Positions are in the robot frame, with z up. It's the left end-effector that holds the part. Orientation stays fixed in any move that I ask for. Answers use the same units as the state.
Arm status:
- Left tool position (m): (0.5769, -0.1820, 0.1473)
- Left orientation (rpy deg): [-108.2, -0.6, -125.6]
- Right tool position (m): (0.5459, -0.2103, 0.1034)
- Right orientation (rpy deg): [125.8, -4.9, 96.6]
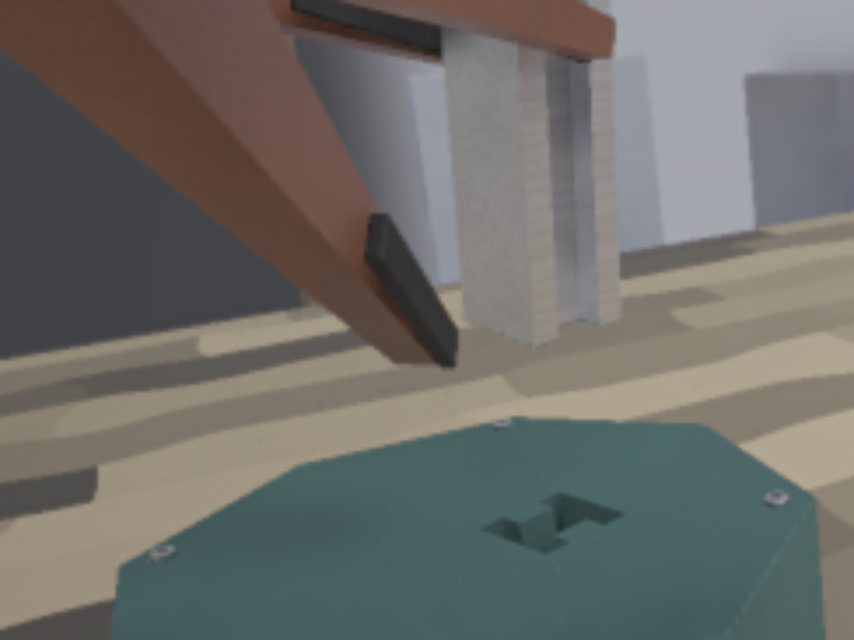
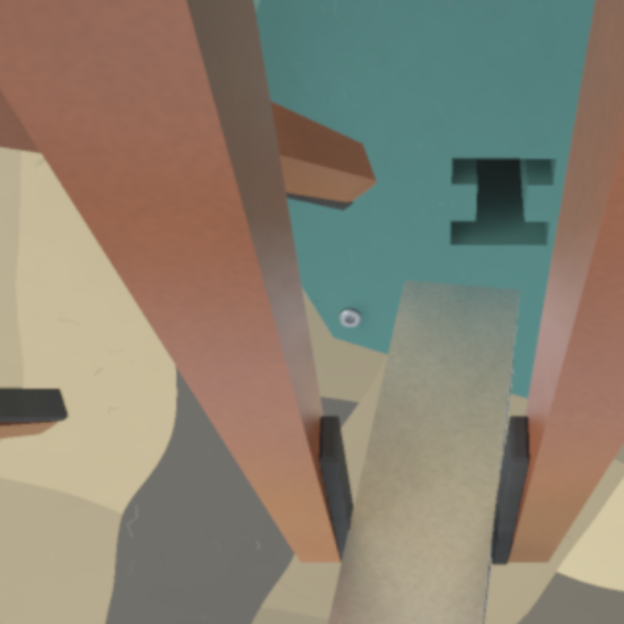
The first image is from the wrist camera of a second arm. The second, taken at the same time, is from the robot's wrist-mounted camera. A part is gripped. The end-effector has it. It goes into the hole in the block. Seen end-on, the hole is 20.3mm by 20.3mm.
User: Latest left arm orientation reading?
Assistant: [-108.2, -0.6, -125.6]

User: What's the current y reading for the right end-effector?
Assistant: -0.2103 m

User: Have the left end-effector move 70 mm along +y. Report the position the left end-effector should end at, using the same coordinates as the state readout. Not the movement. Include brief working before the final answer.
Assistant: Now at (0.5769, -0.1820, 0.1473)
Move by (0.0000, 0.0700, 0.0000)
x: 0.5769 + 0.0000 = 0.5769
y: -0.1820 + 0.0700 = -0.1120
z: 0.1473 + 0.0000 = 0.1473
Answer: (0.5769, -0.1120, 0.1473)
